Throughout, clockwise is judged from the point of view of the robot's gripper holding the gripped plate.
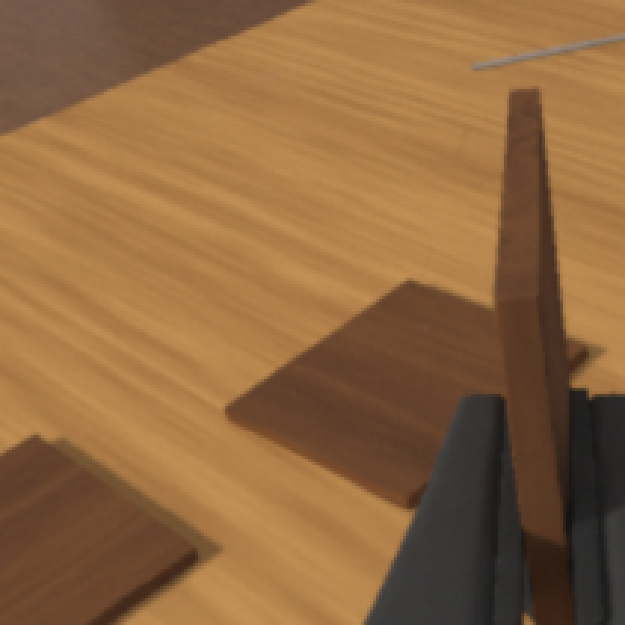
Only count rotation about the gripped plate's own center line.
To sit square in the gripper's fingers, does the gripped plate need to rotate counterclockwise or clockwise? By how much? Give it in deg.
Clockwise, 5°
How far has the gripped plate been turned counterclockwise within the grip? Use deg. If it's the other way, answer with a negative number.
+5
